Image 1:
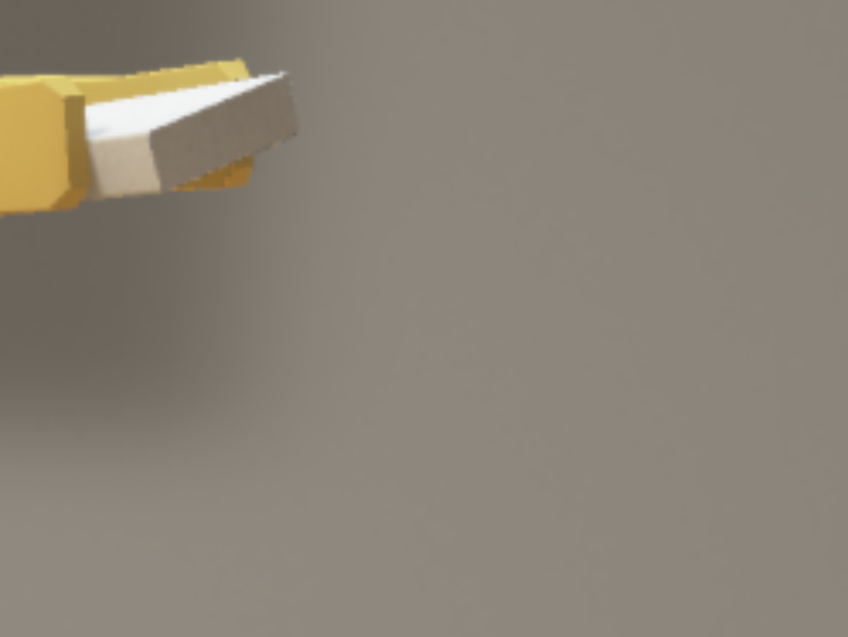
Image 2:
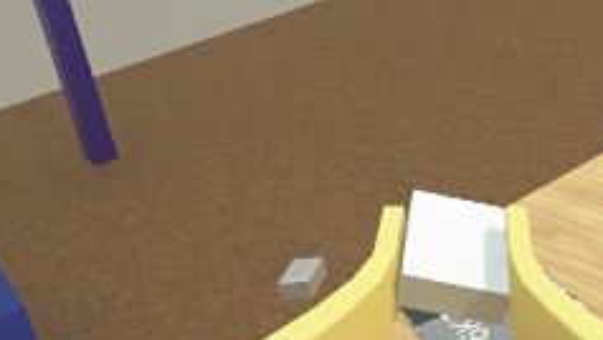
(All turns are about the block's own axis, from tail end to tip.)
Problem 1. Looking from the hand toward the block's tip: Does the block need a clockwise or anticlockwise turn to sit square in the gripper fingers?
anticlockwise
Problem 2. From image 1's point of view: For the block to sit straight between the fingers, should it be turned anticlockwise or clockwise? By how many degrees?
clockwise, 13 degrees
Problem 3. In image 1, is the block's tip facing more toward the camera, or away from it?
toward
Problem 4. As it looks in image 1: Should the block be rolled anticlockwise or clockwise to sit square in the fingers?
clockwise
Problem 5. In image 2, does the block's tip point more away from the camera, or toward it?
away
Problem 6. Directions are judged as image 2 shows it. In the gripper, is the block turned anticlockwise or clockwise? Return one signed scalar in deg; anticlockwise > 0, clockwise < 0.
-13
